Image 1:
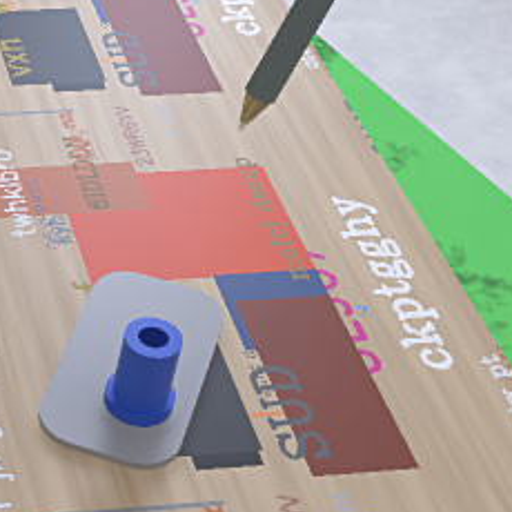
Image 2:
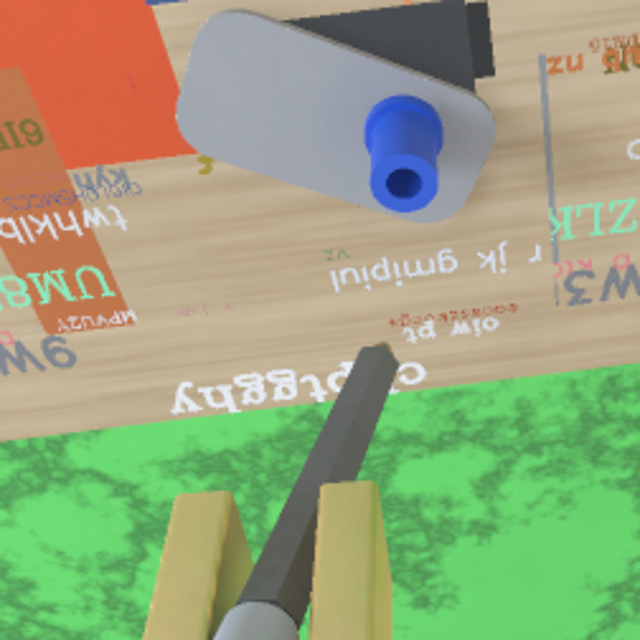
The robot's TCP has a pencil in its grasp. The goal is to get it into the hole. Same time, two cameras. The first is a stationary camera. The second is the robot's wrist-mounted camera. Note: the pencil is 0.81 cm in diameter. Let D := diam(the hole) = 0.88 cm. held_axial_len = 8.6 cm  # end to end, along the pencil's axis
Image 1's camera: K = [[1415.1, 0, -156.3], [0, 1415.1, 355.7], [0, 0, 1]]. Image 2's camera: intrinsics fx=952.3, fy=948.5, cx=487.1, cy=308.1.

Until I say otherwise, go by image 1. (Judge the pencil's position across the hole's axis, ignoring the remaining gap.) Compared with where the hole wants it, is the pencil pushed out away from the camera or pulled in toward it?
Pushed out
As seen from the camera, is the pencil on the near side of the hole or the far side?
far
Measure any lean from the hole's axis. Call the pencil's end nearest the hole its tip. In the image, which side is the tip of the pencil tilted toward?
Left
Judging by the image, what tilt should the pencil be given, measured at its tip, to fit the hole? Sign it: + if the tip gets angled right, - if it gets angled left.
15°
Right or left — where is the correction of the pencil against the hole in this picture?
Left
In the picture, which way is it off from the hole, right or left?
right
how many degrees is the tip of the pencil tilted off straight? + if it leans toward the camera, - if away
+14°
